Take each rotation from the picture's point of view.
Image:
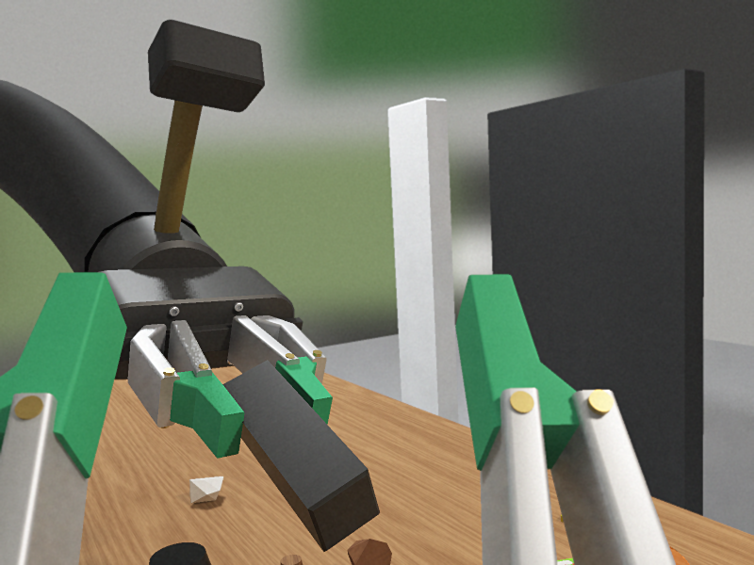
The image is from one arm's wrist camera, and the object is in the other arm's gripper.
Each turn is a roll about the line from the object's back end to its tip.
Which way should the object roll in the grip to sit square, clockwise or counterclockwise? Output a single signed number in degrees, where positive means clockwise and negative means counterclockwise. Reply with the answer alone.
+25
